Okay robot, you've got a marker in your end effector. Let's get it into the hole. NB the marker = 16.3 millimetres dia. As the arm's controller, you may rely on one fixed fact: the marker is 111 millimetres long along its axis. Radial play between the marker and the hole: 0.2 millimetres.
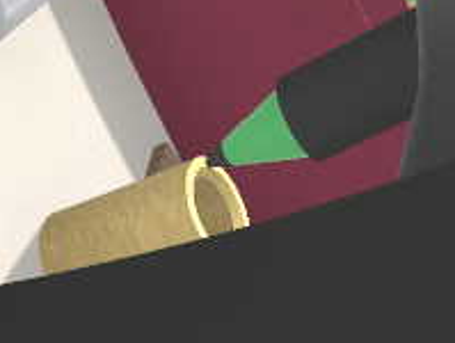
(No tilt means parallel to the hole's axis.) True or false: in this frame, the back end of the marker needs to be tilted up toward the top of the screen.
False
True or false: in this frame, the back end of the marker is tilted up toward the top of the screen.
True
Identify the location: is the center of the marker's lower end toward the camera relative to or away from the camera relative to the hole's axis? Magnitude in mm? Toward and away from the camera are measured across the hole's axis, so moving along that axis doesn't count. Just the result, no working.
toward, 20.9 mm
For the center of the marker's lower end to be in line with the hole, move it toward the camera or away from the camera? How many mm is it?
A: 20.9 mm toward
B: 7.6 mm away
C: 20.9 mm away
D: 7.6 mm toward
C
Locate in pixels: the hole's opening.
(220, 210)
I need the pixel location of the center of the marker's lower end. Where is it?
(207, 163)
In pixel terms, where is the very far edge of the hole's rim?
(235, 204)
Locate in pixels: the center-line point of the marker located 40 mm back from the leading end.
(405, 66)
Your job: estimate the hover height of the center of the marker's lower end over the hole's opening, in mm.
11.8 mm
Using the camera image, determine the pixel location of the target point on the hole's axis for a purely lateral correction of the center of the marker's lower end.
(266, 193)
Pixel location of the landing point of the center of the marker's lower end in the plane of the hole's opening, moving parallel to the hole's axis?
(156, 183)
